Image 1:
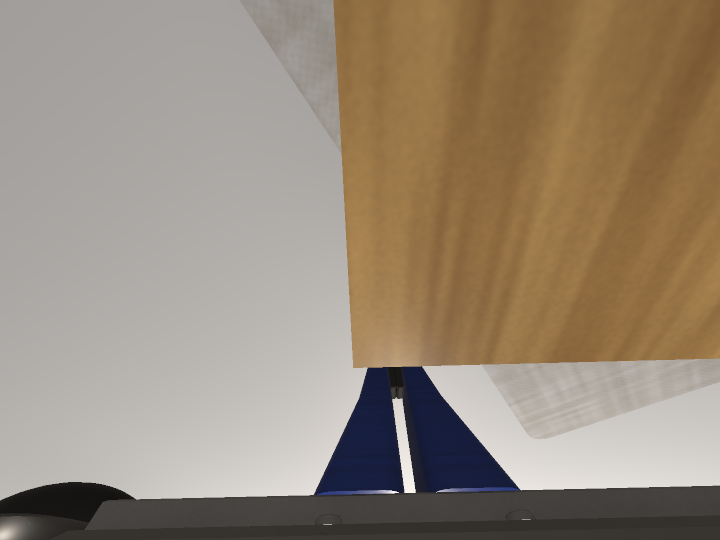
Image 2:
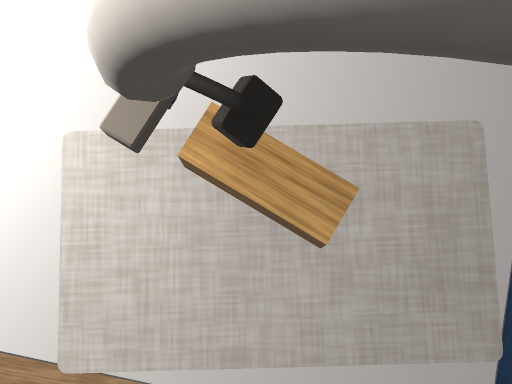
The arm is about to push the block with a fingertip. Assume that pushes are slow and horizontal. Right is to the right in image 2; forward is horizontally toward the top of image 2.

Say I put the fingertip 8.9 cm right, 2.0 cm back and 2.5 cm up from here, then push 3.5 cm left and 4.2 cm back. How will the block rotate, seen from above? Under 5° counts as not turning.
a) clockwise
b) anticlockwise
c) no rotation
b
